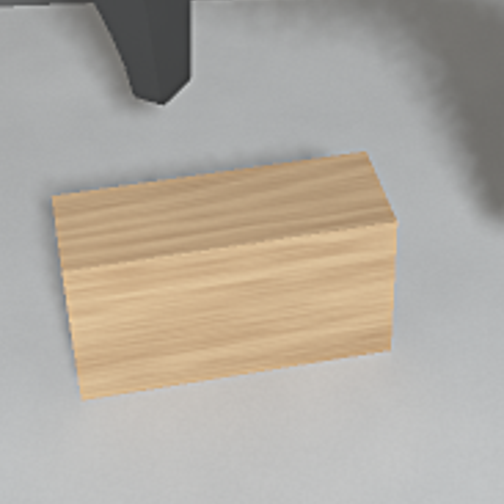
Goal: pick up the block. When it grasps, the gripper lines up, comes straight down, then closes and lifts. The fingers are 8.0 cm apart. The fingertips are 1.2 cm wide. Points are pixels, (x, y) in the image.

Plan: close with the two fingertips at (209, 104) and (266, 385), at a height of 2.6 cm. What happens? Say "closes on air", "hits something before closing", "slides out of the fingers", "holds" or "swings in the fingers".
holds
